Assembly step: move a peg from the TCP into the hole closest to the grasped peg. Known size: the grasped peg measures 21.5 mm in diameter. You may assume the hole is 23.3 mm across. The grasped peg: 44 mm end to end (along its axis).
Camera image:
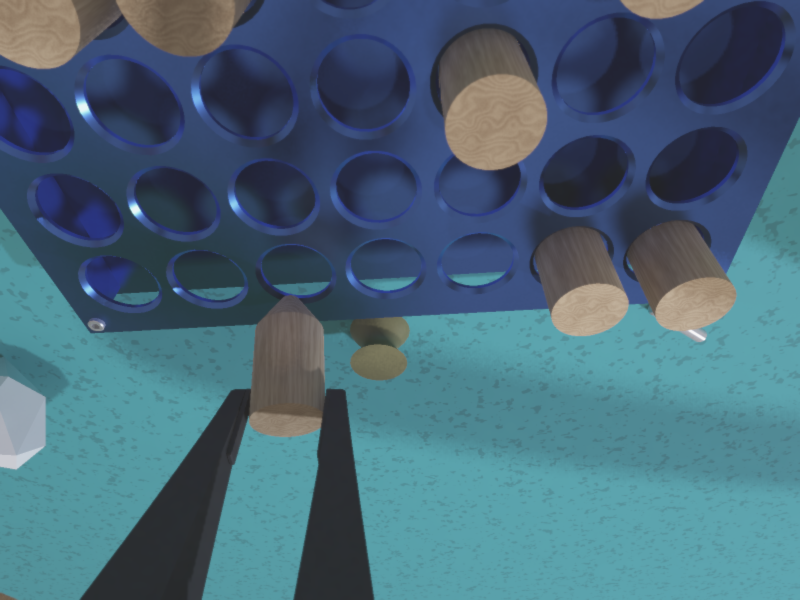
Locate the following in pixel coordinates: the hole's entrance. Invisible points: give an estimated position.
[296, 275]

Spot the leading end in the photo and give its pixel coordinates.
[290, 300]

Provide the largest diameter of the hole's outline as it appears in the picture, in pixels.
72

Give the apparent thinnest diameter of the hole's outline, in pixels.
52

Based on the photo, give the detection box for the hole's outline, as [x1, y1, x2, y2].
[260, 247, 331, 300]

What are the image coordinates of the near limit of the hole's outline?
[301, 248]

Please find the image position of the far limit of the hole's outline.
[291, 299]

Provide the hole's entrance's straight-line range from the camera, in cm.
17.8 cm

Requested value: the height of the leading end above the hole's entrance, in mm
2.1

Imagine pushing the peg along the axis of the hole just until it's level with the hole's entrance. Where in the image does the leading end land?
[291, 296]

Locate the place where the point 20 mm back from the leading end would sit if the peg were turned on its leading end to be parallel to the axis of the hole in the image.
[281, 345]

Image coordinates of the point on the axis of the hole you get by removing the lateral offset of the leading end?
[295, 279]

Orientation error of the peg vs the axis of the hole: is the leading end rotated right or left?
Left

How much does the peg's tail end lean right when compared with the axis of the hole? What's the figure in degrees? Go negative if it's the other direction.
8

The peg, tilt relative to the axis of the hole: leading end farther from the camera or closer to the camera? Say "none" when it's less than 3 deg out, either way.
Closer

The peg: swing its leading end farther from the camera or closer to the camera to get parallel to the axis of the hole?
Farther

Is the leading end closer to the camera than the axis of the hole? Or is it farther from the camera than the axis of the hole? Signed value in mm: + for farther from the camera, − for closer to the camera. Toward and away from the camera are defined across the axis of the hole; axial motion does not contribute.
9.8

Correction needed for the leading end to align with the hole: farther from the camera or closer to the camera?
Closer

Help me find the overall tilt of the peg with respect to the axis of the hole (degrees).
10
